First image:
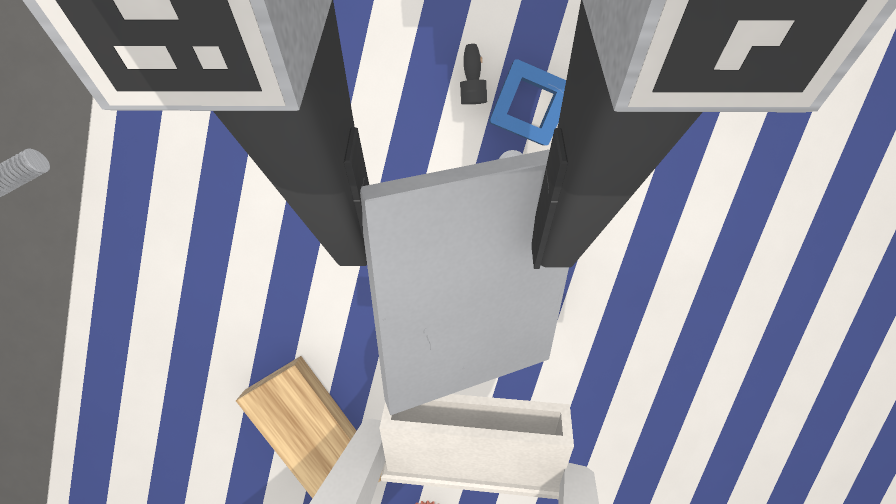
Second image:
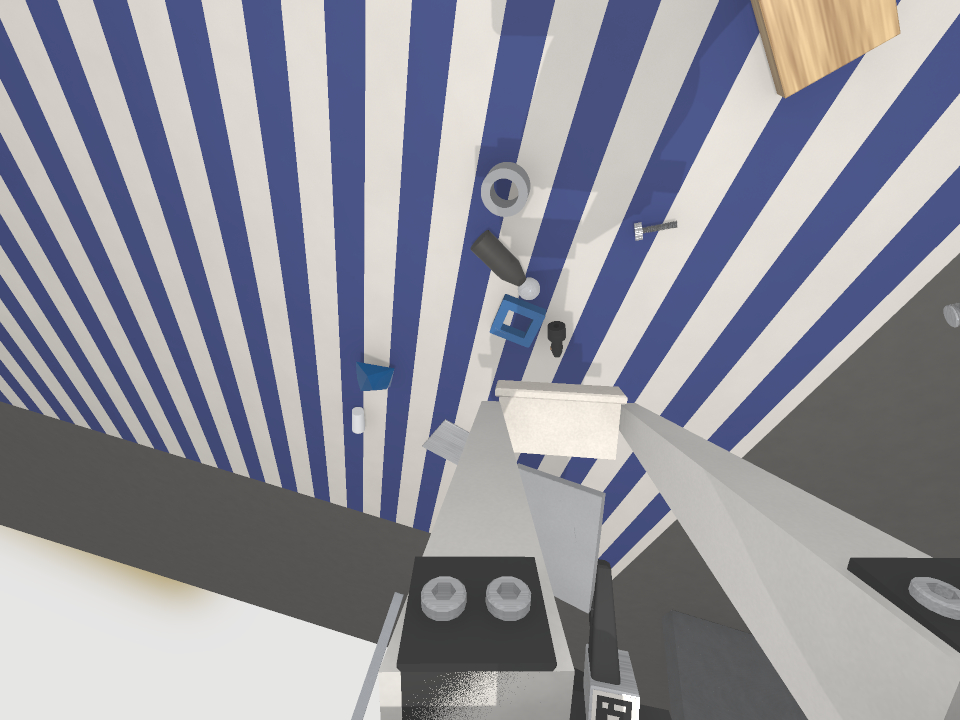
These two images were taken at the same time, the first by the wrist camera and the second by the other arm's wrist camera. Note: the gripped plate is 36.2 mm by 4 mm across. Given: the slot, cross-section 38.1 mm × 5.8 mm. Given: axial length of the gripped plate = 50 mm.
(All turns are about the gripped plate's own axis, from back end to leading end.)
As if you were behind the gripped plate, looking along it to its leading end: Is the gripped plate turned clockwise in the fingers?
no

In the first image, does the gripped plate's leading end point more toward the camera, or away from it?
away

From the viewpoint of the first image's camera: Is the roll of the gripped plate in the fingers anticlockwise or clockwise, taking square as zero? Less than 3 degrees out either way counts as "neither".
anticlockwise
